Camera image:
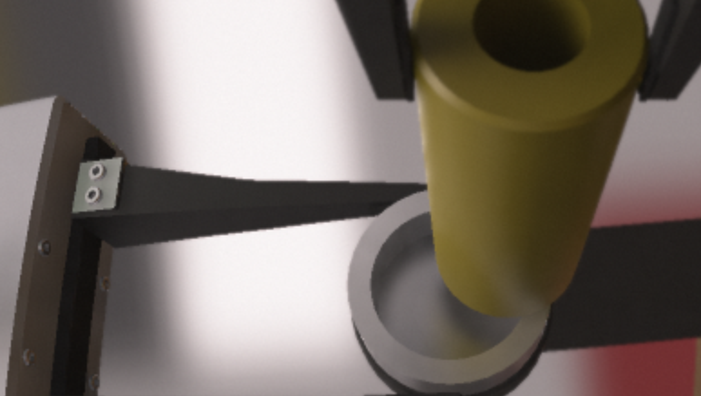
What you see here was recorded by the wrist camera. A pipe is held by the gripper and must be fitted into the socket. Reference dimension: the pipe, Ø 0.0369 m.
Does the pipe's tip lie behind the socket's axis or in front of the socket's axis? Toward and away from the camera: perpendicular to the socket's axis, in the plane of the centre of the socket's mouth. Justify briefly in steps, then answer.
Tip at [507, 248], socket at [449, 282]
Gap along the axis ≈ 0.8 mm
Pushed straight in, it lands at [506, 250]
Its miss has a component of 33.1 px away from the viewer
Scale that way ≈ 3.68 px/mm
Offset = 33.1 / 3.68 = 9.0 mm
So: Behind
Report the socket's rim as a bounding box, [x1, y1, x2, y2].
[370, 209, 529, 359]
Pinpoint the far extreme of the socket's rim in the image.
[452, 208]
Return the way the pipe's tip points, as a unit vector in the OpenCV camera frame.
[-0.03, 0.32, 0.95]
